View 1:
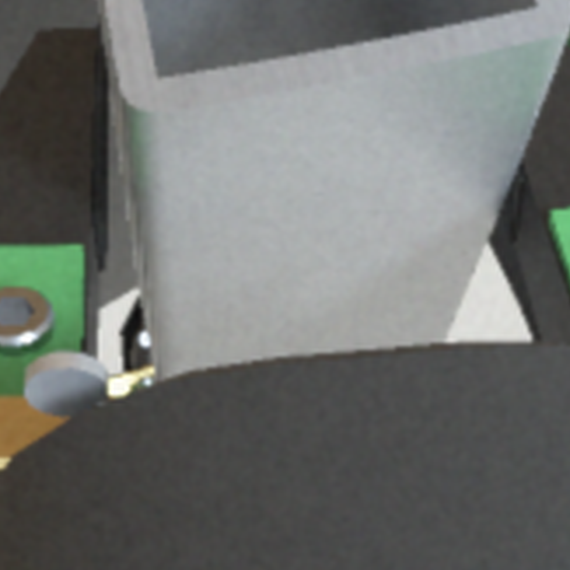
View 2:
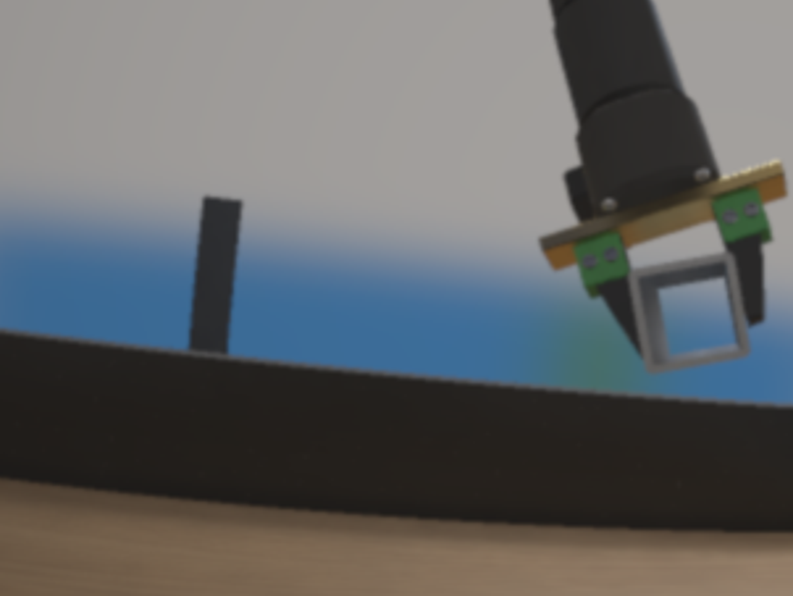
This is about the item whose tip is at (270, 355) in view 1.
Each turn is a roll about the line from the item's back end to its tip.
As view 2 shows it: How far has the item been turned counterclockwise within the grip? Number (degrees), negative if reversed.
-7.5
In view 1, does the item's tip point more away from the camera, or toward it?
Away
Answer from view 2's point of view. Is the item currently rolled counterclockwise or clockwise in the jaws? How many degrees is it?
7.5 degrees clockwise
